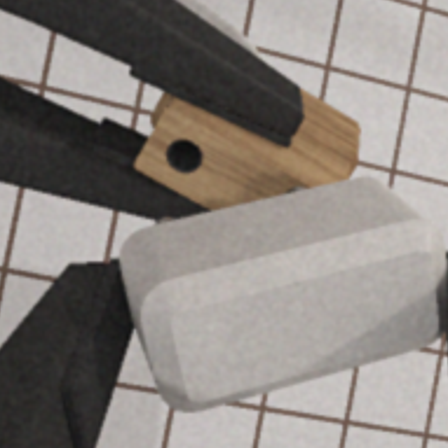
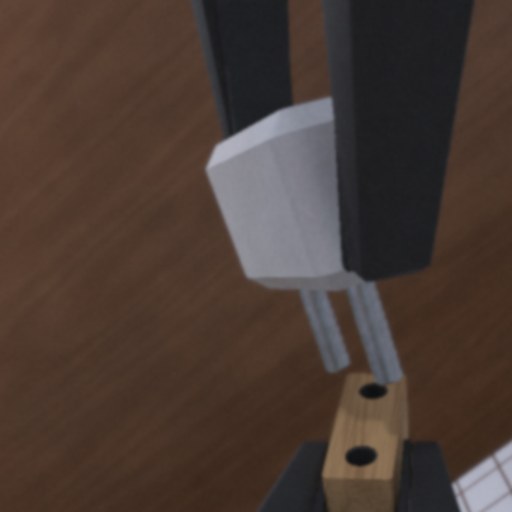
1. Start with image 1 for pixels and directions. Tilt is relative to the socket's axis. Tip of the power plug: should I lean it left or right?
Right.
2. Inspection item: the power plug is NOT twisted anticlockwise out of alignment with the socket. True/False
False
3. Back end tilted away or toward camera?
toward
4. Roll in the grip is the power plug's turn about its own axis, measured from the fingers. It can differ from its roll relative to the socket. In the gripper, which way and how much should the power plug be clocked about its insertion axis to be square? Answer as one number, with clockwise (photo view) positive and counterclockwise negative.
6°
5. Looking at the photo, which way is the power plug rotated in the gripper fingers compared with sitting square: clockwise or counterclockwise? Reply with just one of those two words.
counterclockwise
